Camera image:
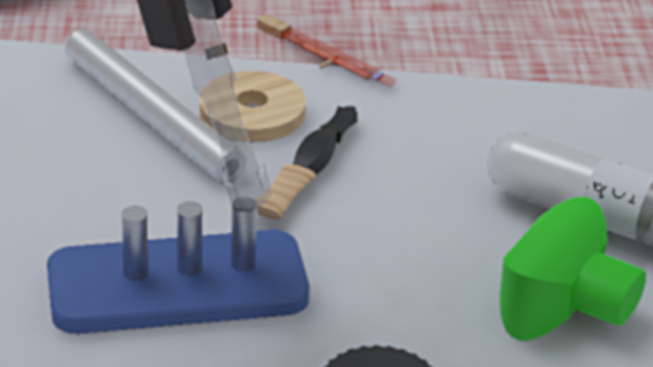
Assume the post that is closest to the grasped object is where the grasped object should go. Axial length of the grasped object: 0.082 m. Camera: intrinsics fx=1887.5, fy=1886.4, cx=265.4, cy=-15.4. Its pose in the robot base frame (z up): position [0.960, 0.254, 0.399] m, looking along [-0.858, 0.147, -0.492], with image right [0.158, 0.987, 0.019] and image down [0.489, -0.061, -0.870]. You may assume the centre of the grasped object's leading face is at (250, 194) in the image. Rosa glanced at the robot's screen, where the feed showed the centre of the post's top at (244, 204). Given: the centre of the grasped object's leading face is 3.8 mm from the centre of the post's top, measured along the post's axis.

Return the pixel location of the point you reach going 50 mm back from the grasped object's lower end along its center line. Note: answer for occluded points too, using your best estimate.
(214, 83)
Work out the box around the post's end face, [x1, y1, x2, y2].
[231, 196, 257, 212]
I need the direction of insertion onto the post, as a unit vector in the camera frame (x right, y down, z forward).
[-0.02, 0.87, 0.49]
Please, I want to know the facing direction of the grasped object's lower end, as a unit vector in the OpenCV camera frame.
[0.22, 0.76, 0.62]
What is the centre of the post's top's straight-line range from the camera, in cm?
62.4 cm
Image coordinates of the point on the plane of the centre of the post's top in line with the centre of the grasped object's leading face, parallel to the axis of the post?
(250, 203)
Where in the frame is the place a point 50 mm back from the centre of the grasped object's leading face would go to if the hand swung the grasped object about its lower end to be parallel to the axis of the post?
(252, 64)
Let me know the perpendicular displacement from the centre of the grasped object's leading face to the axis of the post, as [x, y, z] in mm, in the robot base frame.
[0.0, -2.0, 0.0]
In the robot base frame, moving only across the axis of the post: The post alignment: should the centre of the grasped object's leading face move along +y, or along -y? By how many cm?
-y, 0.2 cm
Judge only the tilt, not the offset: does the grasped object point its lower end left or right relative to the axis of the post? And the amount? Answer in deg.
Right, 13.5 deg
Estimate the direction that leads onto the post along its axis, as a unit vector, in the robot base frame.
[0.00, 0.00, -1.00]
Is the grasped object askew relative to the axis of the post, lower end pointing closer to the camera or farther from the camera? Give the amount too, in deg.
Farther, 9.8 deg
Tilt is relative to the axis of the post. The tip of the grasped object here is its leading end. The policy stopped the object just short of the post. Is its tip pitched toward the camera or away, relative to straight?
Its tip is pitched away from the camera.
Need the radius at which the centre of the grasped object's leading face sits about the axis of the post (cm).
0.2 cm
